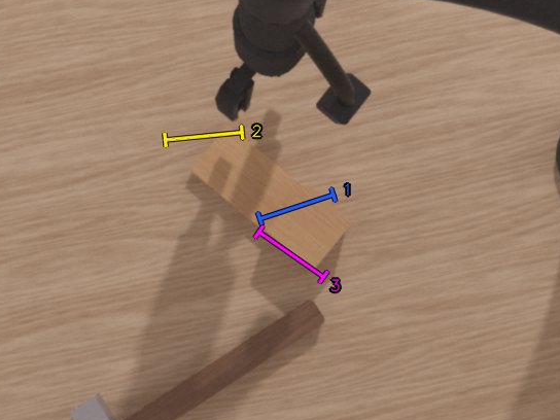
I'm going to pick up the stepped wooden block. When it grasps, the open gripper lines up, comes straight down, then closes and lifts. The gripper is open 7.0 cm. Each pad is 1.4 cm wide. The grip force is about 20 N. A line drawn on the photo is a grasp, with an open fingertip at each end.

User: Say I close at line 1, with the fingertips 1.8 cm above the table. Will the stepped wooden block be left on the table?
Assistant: Yes.
